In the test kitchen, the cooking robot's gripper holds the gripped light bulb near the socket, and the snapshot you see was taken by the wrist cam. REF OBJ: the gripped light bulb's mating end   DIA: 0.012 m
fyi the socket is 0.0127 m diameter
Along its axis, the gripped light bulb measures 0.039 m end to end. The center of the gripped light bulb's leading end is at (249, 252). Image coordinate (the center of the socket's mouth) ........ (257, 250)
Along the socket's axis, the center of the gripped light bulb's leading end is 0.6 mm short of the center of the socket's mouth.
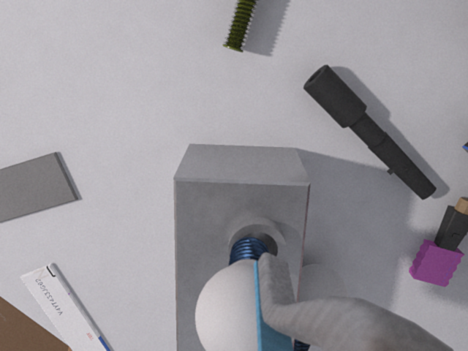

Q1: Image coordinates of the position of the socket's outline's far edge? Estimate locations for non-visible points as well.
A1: (258, 268)
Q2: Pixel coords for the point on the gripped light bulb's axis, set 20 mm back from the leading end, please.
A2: (247, 296)
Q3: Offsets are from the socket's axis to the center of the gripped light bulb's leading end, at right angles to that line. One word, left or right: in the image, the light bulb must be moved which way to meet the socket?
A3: right
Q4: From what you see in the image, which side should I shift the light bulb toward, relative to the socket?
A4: The right
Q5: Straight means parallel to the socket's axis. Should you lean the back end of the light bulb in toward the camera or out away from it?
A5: toward
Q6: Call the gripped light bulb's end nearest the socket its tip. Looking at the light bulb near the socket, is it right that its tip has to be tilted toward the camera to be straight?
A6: No
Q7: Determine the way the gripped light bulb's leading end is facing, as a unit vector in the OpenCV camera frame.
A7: [0.06, -0.40, 0.91]
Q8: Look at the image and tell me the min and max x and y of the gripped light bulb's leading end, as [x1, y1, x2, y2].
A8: [231, 236, 268, 267]
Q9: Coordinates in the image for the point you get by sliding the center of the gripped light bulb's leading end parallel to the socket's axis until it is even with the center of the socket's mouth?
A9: (249, 251)
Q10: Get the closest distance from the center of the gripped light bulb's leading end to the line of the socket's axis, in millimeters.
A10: 2
